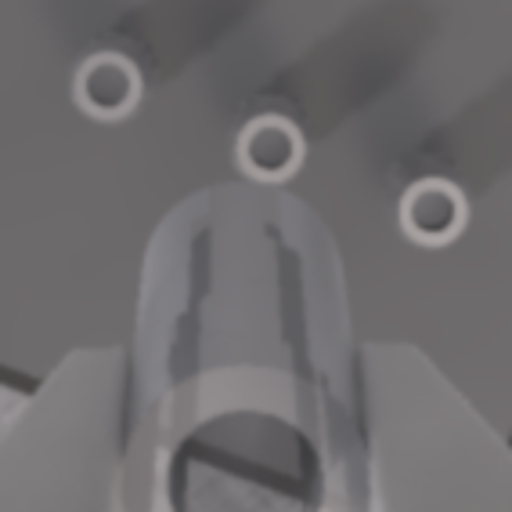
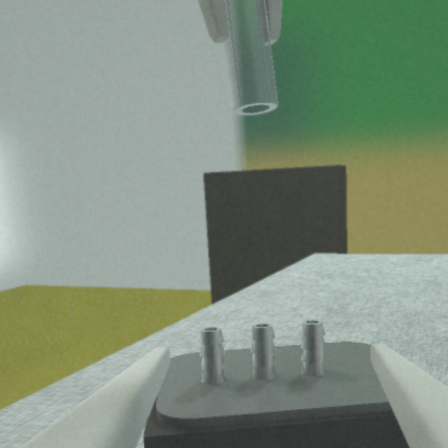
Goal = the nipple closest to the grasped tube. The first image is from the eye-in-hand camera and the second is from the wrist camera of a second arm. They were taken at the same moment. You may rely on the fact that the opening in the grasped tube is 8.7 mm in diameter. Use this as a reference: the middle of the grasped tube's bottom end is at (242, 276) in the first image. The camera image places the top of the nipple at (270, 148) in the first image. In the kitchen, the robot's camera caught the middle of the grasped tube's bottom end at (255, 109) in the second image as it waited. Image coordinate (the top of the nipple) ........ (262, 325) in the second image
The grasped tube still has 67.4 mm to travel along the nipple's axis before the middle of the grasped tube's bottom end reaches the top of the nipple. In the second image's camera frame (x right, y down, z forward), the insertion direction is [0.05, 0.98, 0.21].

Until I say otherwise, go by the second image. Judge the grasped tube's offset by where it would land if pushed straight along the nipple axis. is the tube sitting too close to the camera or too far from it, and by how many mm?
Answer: too far from the camera, 2.3 mm
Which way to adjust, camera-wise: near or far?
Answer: Near.
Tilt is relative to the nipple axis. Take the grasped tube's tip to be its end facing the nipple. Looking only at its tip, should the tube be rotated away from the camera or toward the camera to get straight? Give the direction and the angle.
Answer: Away from the camera, 7°
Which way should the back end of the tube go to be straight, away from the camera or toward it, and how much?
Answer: Toward the camera, 7 degrees.
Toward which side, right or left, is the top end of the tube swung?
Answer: left
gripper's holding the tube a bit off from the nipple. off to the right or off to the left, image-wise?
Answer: to the right
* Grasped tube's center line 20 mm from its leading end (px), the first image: (243, 374)
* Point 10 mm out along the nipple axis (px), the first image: (270, 160)
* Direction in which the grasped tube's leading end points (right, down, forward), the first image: [0.03, -0.26, 0.97]
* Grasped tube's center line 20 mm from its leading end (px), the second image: (247, 41)
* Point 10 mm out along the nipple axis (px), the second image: (260, 295)
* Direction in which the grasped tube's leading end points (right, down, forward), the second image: [0.13, 0.99, 0.09]
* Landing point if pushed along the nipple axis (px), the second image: (264, 323)
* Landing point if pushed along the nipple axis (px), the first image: (250, 165)
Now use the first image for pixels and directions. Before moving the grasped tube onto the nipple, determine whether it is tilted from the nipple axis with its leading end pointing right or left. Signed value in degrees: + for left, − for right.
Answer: 1
